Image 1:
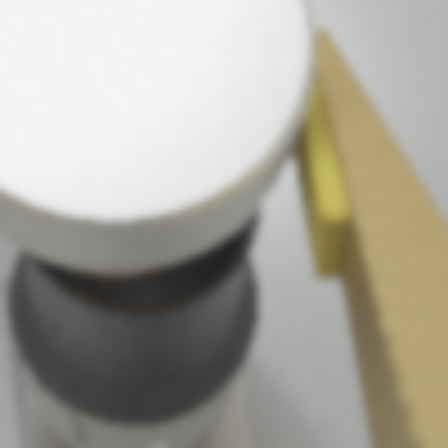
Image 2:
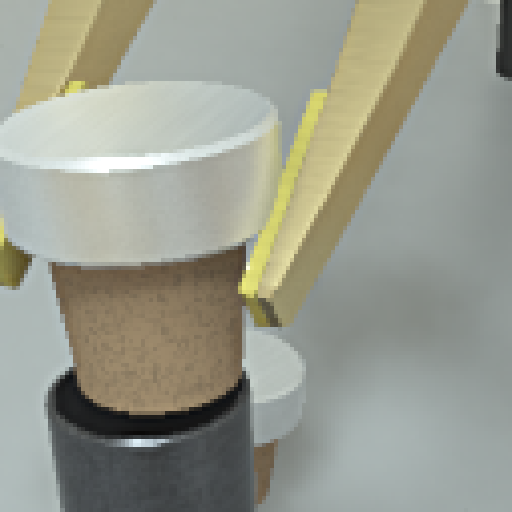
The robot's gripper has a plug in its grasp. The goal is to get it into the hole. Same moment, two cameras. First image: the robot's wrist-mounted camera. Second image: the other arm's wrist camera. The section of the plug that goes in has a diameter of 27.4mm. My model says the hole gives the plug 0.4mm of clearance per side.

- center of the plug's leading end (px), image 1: (114, 179)
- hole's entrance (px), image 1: (138, 195)
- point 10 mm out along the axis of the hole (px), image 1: (139, 166)
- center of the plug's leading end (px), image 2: (160, 370)
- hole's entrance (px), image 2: (147, 388)
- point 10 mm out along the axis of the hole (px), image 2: (140, 328)
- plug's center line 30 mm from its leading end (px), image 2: (139, 175)
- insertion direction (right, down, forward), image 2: [0.14, 0.86, 0.50]
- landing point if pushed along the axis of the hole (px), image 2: (162, 393)
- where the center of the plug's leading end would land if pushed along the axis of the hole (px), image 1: (114, 190)
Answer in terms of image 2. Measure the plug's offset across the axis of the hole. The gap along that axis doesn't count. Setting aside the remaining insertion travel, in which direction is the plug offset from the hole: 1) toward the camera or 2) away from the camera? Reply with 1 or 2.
1
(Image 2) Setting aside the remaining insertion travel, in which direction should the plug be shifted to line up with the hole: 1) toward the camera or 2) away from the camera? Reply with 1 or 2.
2
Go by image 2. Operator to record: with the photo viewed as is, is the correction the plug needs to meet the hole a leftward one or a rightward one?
Leftward
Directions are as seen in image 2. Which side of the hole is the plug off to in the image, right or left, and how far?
Right, 2 mm
